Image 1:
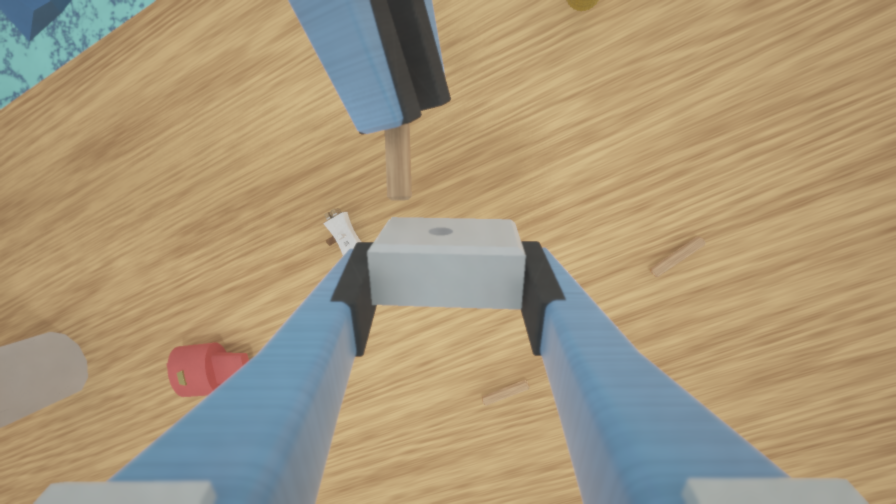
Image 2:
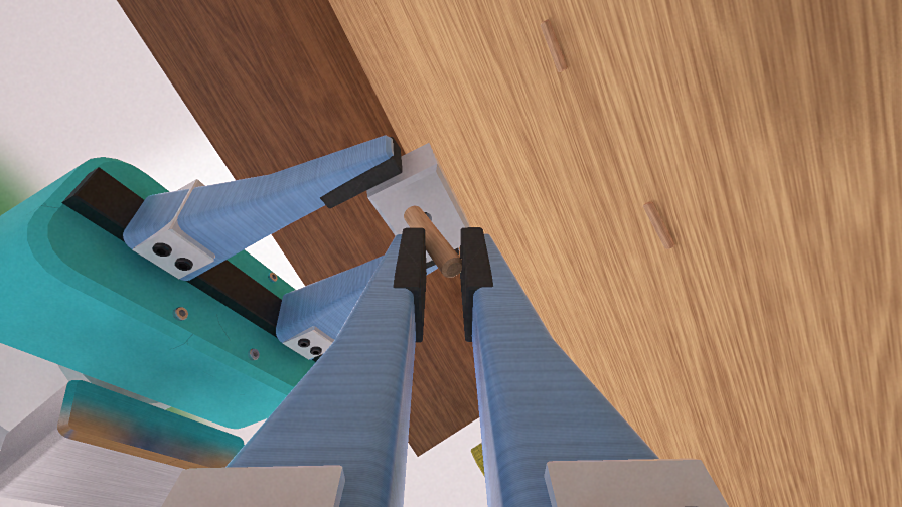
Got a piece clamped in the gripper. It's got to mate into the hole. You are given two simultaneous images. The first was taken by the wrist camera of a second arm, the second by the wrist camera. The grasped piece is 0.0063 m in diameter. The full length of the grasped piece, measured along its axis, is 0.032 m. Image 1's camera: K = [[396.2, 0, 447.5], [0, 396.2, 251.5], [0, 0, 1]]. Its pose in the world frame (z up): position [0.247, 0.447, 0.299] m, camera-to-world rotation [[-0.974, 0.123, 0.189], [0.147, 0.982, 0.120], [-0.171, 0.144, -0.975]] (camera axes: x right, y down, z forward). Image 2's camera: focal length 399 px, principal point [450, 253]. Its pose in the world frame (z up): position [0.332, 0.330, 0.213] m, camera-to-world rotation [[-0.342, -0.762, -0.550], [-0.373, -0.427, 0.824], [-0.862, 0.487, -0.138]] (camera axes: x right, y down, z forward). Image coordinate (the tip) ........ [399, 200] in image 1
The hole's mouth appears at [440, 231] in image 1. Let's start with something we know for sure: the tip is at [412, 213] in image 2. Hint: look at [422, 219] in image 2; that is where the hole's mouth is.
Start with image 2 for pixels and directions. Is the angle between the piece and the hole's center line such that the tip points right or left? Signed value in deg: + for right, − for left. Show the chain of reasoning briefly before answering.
Tip at [412, 213]
30 mm back along its center line: [451, 265]
If it were straight, that would be at [429, 281]
The difference has a component of 24.9 px right
At about 3.84 px/mm, that's 24.9 / 3.84 = 6.5 mm
Its back end leans asin(6.5 / 30) = 13° that way, so its tip points left
Answer: -13
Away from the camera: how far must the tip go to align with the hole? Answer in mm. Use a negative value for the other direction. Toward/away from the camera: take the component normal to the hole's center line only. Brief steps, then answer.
Image 2: tip at [412, 213], hole at [422, 219]
Image 1: tip at [399, 200], hole at [440, 231]
Let g be the gap along the axis, d the offset away from image 2's camera, and s the offset to the right in image 2
s ≈ -2.8 mm
In image 2 it looks -2.8 mm out along the axis: 0.62 g + 0.78 d + 0.01 s = -2.8
In image 1 it looks 8.0 mm out along the axis: 0.95 g - 0.1 d + 0.31 s = 8.0
Solving: g = 8.3 mm, d = -10.1 mm
Answer: 10.1
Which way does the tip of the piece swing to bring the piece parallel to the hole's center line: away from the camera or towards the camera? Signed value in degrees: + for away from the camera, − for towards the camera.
-5
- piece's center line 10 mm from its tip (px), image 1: [398, 160]
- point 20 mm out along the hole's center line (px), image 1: [440, 154]
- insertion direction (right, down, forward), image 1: [0.00, 0.93, 0.37]
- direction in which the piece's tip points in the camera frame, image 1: [0.02, 0.99, 0.15]
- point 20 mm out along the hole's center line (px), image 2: [433, 258]
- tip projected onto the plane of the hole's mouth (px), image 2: [408, 198]
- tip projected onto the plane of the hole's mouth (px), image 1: [401, 230]
